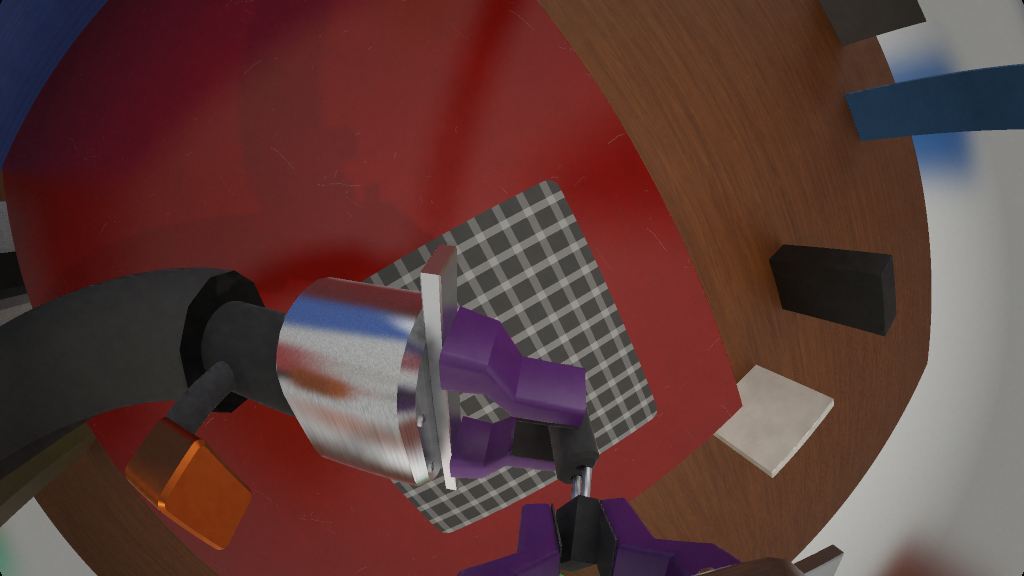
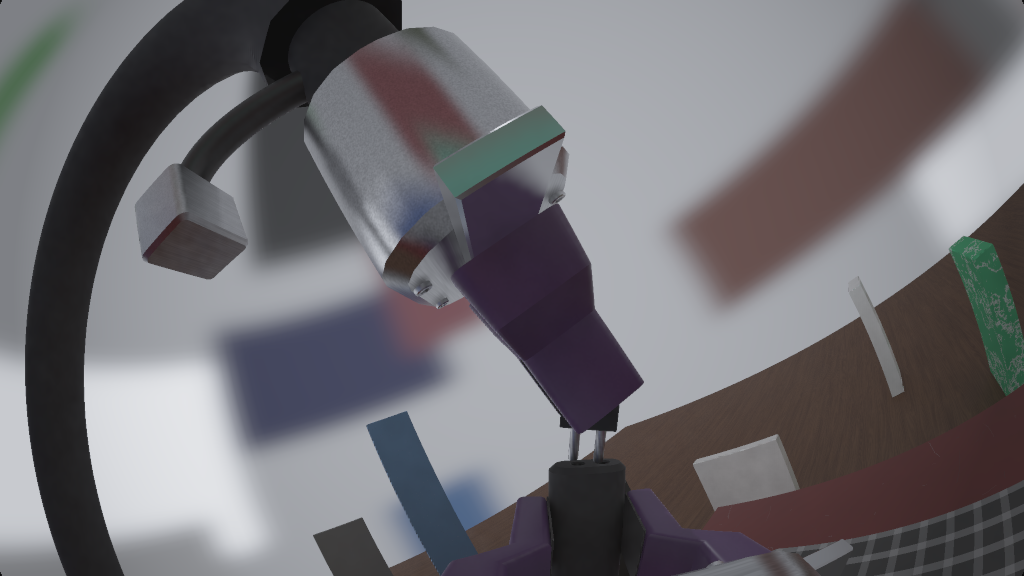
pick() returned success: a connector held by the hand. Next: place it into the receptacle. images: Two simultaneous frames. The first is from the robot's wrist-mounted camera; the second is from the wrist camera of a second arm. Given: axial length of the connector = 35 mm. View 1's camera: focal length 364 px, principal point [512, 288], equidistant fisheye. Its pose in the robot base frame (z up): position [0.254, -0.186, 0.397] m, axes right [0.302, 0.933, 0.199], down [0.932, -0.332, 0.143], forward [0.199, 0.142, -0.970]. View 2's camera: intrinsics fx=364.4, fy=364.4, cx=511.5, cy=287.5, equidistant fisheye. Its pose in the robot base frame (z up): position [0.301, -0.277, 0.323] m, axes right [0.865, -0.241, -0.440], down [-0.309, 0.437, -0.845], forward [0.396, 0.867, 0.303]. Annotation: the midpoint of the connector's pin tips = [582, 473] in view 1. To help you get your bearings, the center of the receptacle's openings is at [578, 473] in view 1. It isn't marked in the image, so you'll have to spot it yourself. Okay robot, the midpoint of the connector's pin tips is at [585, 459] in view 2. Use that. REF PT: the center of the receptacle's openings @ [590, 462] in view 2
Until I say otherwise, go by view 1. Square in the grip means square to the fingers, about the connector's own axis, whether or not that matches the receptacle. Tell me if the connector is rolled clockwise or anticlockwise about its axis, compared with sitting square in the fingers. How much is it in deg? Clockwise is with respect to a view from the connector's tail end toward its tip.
Clockwise, 18 deg
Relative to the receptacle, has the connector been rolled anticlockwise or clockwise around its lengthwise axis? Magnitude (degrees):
Clockwise, 14 deg
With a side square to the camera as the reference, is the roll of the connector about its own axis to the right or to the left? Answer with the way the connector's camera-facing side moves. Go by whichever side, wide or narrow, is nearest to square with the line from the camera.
Right
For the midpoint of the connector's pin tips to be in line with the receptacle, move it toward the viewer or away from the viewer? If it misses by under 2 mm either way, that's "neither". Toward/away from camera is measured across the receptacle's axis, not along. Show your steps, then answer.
View 1: tip at [582, 473], receptacle at [578, 473]
View 2: tip at [585, 459], receptacle at [590, 462]
Let g be the gap along the axis, d the offset away from view 1's camera, and s the offset to the right in view 1
s ≈ 1.4 mm
In view 1 it looks 0.4 mm out along the axis: 0.91 g + 0.42 d = 0.4
In view 2 it looks -1.6 mm across the axis (right is positive): 0.88 d - 0.48 s = -1.6
Solving: g = 0.9 mm, d = -1.1 mm
Final answer: neither
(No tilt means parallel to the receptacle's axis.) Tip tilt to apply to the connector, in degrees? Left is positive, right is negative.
+15°
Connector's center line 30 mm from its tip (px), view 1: [573, 552]
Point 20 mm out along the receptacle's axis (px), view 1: [588, 523]
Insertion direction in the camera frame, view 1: [-0.08, -0.57, 0.82]
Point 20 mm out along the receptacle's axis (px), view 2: [590, 401]
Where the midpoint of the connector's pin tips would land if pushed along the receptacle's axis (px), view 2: [585, 462]
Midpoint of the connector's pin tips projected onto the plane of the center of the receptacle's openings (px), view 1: [581, 471]
